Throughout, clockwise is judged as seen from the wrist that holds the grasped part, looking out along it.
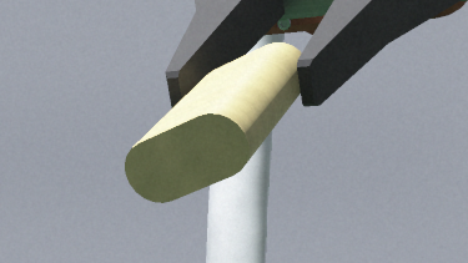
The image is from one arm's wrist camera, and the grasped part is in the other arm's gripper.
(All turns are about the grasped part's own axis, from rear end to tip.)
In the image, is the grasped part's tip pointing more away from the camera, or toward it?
Toward
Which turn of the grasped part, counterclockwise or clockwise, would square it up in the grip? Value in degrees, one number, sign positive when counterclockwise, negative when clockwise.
+20.6
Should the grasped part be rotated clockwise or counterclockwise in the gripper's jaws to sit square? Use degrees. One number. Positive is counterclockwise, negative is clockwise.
+20.6
